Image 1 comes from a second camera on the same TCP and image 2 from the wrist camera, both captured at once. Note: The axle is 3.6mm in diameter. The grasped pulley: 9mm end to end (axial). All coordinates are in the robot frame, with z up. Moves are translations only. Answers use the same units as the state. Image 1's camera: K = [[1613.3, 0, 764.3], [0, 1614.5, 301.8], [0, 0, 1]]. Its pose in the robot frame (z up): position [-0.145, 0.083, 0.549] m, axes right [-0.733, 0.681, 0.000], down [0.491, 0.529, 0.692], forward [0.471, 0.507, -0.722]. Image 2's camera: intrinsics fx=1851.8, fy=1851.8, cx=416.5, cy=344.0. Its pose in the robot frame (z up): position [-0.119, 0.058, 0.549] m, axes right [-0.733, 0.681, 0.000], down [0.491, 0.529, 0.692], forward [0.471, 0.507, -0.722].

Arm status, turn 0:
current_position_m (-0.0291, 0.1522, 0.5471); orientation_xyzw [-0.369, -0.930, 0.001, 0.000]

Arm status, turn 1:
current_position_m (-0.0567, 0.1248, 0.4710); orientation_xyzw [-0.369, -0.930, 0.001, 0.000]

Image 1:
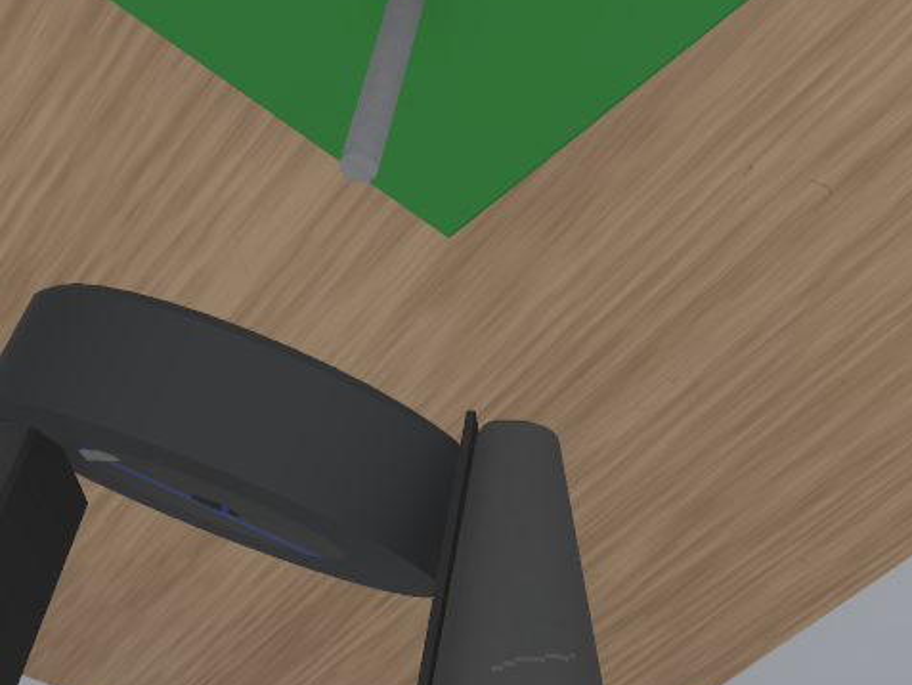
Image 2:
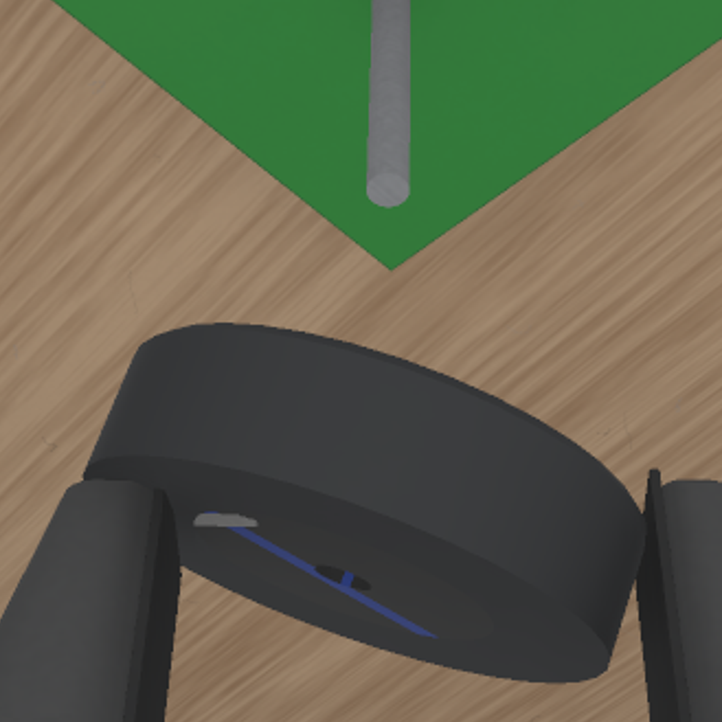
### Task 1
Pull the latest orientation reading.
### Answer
[-0.369, -0.930, 0.001, 0.000]
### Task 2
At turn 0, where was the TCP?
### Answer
(-0.0291, 0.1522, 0.5471)
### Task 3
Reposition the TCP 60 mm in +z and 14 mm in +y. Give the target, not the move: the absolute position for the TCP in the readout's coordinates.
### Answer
(-0.0567, 0.1388, 0.5310)
